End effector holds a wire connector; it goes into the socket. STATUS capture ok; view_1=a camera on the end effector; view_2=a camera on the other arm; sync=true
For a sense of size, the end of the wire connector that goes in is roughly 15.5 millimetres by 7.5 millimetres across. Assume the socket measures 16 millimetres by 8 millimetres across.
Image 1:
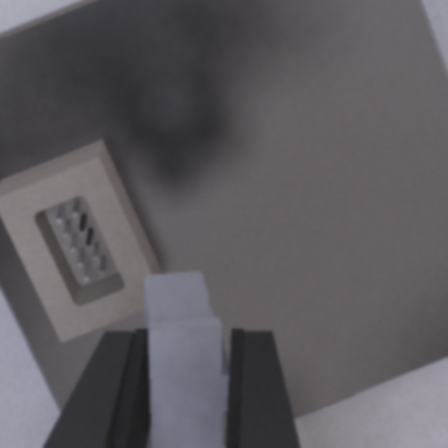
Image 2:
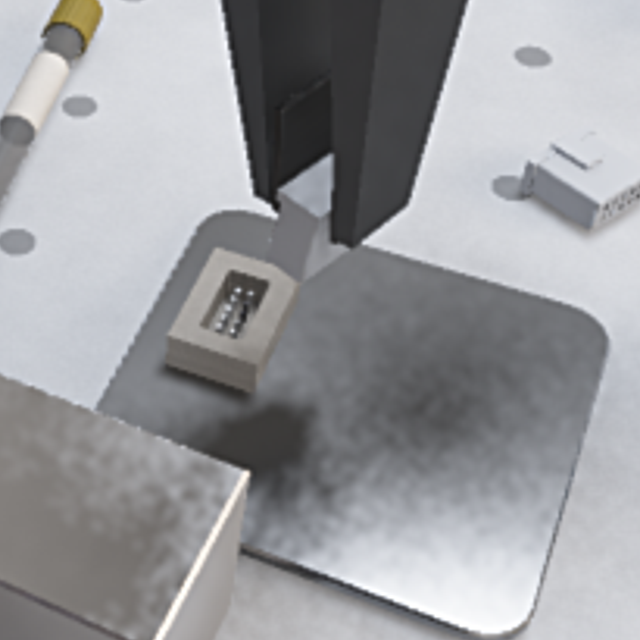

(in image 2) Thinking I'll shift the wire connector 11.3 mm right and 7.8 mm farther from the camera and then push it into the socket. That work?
No. That move goes the wrong way. Swing the wire connector's tail end 5° left, pivoting on its leading end. Roll it 21° counterclockwise, as seen from its tail end. Shift the wire connector 11.3 mm left and 7.8 mm farther from the camera. Then push it straight in.
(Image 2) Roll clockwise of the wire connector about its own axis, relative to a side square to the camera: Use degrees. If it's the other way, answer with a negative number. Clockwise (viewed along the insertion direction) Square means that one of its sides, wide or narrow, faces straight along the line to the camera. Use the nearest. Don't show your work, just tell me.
28
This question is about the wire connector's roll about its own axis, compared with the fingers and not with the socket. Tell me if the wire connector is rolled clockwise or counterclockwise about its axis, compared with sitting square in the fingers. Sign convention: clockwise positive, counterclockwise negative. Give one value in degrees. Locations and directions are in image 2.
0
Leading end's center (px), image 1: [174, 330]
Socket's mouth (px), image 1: [79, 251]
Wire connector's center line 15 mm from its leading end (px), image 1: [185, 393]
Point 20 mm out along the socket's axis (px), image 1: [66, 320]
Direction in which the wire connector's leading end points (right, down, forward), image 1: [-0.16, -0.16, 0.97]
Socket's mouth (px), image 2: [235, 304]
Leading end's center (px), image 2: [312, 250]
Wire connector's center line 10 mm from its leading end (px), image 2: [325, 207]
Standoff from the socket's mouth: 23.3 mm
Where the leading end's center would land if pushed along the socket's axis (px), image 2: [296, 345]
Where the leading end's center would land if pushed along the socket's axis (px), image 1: [174, 249]
